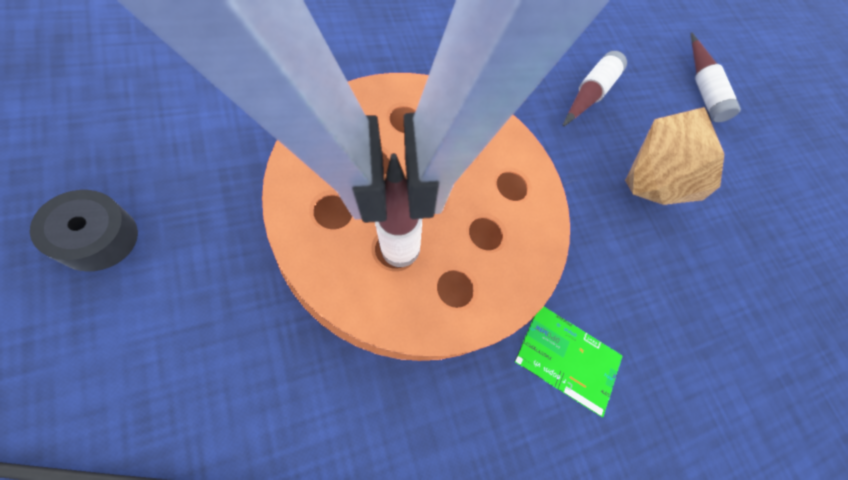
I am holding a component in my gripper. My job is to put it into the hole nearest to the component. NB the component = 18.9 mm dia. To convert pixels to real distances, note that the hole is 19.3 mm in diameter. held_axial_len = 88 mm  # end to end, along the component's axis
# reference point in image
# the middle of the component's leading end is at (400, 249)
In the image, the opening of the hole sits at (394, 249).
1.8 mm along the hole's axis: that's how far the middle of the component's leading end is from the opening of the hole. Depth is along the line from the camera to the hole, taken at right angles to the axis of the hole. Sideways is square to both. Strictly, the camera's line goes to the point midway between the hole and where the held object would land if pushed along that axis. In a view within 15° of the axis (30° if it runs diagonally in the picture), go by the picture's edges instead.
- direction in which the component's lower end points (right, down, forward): [-0.03, 0.32, 0.95]
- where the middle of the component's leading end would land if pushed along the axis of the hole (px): (400, 250)

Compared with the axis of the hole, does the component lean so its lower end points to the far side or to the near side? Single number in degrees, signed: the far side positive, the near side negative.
6.8

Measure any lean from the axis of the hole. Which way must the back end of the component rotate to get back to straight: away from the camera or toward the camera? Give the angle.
Away from the camera, 6.8°

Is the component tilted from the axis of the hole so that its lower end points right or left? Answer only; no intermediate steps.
right

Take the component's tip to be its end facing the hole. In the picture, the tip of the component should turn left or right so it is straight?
left

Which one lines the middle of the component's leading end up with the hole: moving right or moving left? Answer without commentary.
left

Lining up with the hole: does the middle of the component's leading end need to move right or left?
left
